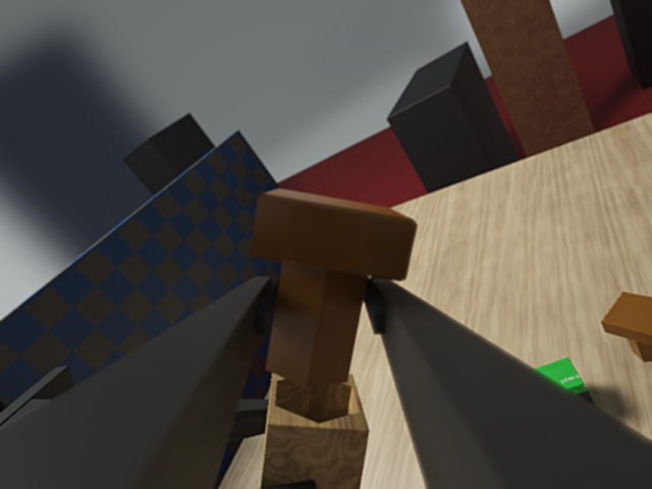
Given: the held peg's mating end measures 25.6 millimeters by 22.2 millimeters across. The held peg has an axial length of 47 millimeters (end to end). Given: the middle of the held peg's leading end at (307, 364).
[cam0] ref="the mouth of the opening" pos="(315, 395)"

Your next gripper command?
Tilt the held peg's tail end 2° to the left, pivoting on its tip. Turn it 4° anticlockwise, as seen from its tail end. Shift the held peg 3.5 mm to the right. Then guide it straight in.

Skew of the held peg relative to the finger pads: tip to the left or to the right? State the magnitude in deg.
9° left

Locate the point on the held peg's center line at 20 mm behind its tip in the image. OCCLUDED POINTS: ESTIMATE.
(319, 297)

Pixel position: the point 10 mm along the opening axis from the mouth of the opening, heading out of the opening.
(320, 363)

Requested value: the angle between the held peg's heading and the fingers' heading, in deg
91

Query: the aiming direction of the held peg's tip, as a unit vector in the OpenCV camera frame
[-0.17, 0.97, 0.16]

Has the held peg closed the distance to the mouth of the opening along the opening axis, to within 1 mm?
No

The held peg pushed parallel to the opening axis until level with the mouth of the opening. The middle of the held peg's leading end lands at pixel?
(303, 394)

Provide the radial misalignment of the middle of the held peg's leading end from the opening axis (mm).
3.6
